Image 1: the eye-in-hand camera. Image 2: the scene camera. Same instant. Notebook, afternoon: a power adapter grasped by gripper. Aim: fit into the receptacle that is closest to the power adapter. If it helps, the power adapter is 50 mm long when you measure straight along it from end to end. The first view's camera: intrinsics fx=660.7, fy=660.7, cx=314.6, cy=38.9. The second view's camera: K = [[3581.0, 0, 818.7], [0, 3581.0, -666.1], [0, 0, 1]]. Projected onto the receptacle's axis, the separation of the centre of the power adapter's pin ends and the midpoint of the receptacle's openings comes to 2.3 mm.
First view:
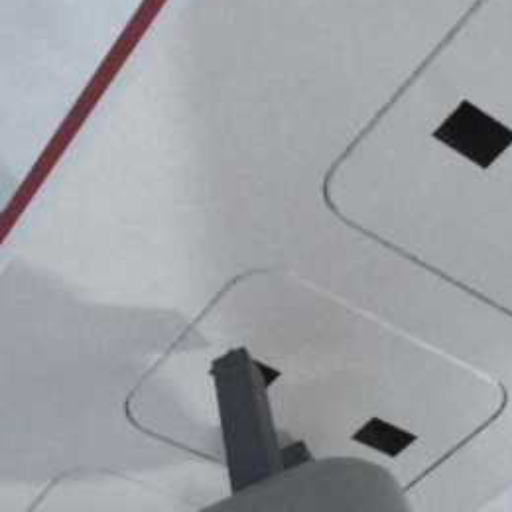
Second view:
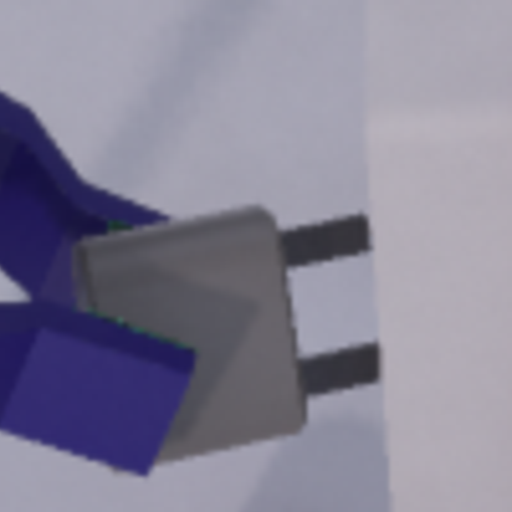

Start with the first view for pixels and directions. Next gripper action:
Swing the power adapter's tail end 14° to the left and 4° toward the viewer, pivoting on its tip. Roll it 36° anticlockwise, as seen from its tail end. Shift the power adapter 6.1 mm to the right and 2.1 mm away from the viewer. Then push it straight in.

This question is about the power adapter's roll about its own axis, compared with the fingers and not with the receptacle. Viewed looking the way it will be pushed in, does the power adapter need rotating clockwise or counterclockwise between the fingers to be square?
clockwise

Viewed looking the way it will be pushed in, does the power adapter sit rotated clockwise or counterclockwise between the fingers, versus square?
counterclockwise
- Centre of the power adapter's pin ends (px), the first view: (268, 413)
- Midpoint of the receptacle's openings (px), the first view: (317, 406)
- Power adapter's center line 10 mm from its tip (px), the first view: (287, 498)
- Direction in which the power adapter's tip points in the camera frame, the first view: [-0.27, -0.47, 0.84]
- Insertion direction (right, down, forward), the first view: [-0.03, -0.43, 0.90]
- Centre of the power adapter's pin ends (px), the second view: (378, 295)
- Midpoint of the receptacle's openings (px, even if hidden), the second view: (391, 322)
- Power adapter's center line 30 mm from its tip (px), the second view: (207, 332)
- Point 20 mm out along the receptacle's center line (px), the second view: (274, 327)
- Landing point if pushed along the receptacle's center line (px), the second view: (391, 294)
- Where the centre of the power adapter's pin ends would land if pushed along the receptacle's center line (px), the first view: (268, 395)
